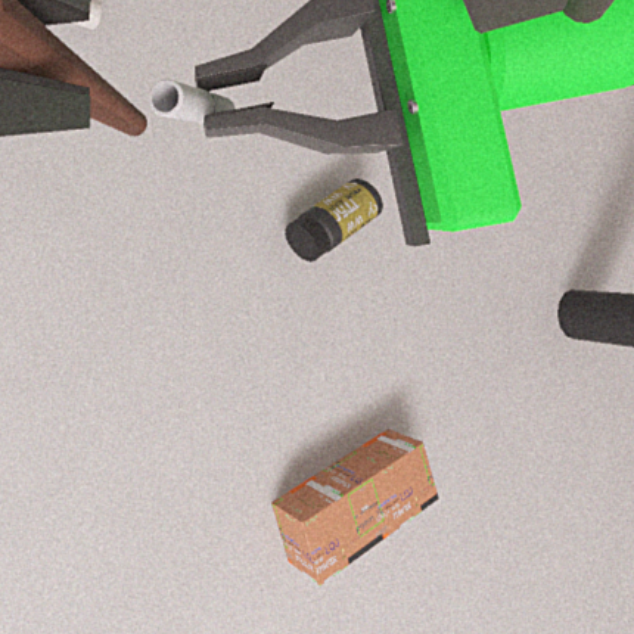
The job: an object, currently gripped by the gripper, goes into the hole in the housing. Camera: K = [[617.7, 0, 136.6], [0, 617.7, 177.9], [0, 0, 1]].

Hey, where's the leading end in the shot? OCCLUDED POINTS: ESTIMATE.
x=134, y=123

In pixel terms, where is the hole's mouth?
x=165, y=97

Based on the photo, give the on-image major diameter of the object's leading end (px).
27 px

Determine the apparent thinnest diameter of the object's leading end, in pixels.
26 px

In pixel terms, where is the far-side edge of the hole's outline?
x=151, y=95

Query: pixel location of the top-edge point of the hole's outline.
x=168, y=82

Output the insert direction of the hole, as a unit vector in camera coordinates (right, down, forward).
[0.44, -0.02, 0.90]

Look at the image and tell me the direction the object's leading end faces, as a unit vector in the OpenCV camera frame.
[0.11, -0.01, 0.99]

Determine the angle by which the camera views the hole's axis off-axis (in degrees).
24°

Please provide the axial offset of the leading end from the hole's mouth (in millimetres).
9.9 mm

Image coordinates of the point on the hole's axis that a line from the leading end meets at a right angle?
x=152, y=94

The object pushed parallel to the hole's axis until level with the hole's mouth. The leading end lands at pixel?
x=147, y=125

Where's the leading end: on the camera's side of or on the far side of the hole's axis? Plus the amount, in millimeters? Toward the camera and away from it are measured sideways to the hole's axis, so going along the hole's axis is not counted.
Far side, 4.3 mm

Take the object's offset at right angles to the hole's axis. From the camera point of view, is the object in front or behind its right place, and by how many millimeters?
Behind, 4.3 mm

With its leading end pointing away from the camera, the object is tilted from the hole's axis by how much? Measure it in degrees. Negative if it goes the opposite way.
19

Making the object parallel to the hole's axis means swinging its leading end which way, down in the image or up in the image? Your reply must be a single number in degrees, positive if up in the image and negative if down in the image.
4

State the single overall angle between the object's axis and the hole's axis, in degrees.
20°
